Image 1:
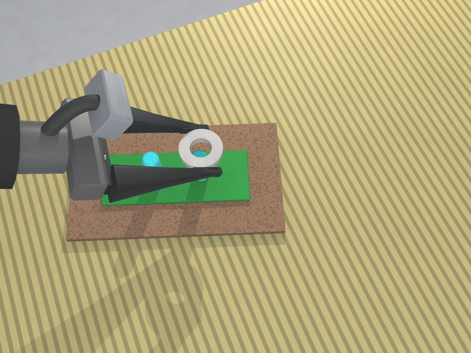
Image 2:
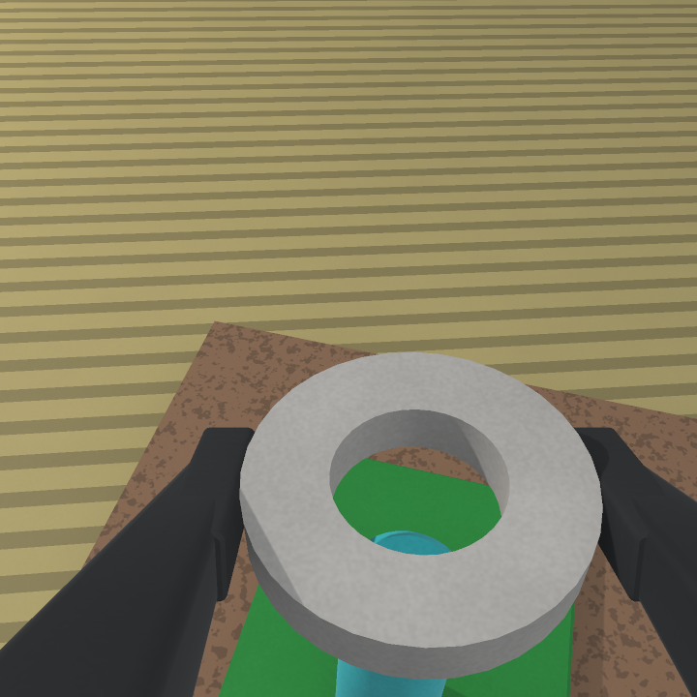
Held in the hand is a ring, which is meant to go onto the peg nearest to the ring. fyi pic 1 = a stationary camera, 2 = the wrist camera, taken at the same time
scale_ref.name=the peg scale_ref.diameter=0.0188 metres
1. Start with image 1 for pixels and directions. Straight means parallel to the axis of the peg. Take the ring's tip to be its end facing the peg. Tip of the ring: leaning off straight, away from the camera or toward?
Toward
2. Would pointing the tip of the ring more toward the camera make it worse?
Yes
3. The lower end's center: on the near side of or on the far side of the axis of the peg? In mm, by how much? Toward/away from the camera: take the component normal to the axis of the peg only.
far side, 0.2 mm
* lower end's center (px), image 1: x=201, y=151
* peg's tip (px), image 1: x=198, y=156
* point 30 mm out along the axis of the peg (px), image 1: x=196, y=144
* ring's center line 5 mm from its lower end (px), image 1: x=200, y=149
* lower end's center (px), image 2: x=415, y=513
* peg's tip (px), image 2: x=407, y=578
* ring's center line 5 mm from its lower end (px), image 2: x=417, y=491
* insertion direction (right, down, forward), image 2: [-0.04, 0.70, 0.71]
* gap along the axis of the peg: 11.1 mm
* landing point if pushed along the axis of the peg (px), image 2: x=408, y=554
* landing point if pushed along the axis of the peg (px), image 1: x=201, y=156
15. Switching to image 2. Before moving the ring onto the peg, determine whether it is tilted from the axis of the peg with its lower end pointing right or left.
right
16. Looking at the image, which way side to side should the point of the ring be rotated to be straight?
Left
